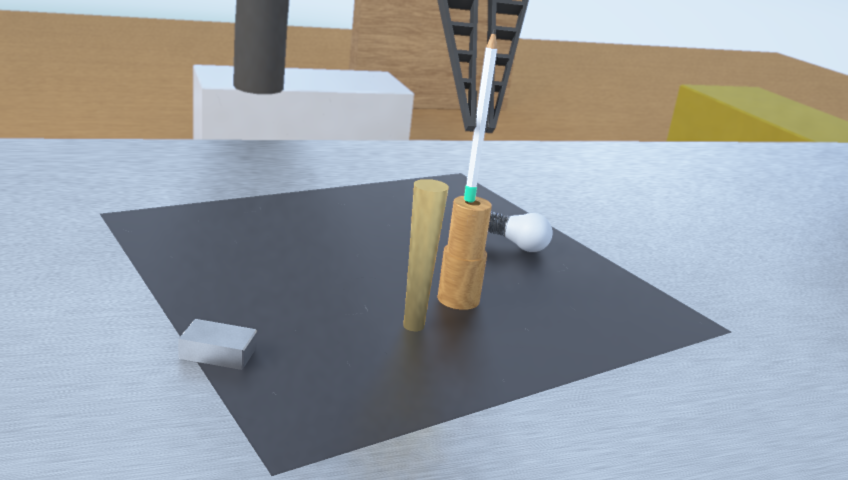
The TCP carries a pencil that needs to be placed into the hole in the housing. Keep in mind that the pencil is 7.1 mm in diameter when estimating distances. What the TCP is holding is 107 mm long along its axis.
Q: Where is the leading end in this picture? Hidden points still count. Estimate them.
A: [469, 200]
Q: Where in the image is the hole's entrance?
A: [472, 202]
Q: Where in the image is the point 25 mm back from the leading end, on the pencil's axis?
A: [474, 163]
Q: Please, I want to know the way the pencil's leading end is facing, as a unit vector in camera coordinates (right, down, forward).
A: [-0.11, 0.91, 0.40]
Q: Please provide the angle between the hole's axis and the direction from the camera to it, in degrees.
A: 69.2°
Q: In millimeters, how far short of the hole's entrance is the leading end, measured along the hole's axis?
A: 0.1 mm
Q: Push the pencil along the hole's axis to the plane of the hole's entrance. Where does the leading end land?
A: [469, 201]
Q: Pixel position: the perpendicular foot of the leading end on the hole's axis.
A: [472, 202]
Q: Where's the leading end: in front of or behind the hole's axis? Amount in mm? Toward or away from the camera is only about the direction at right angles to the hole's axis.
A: behind, 1.6 mm
